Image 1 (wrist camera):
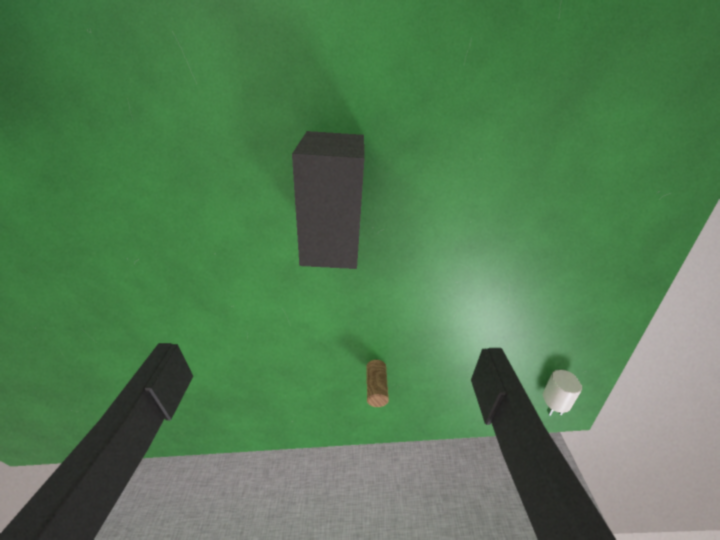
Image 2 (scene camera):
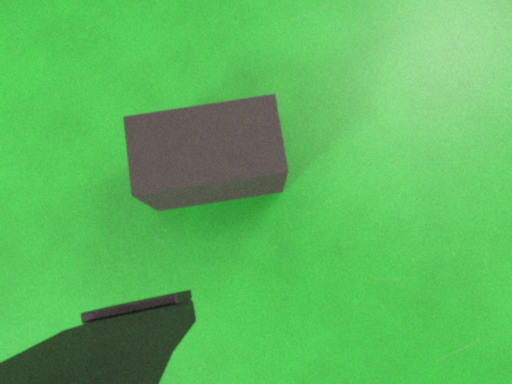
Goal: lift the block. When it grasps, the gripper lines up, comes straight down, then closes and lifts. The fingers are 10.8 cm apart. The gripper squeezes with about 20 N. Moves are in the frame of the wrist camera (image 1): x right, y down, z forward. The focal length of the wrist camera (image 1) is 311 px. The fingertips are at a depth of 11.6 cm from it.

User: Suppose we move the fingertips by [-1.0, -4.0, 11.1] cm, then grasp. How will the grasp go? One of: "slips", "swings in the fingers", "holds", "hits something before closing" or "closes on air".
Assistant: slips
